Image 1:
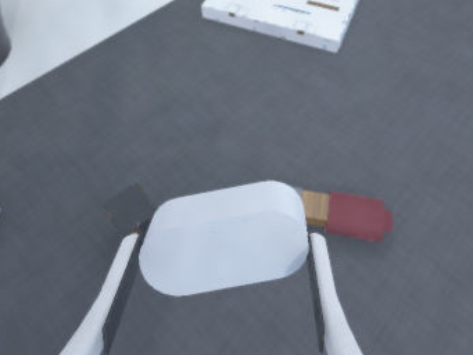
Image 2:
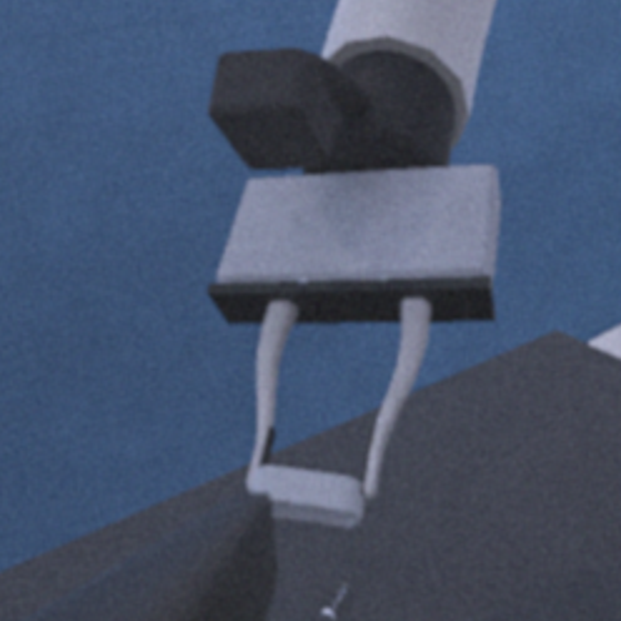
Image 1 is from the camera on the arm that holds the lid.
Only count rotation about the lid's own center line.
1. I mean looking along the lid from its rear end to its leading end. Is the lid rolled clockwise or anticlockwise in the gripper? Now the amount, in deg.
13 degrees anticlockwise
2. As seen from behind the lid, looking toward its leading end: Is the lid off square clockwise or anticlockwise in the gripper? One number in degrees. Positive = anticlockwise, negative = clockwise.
+13
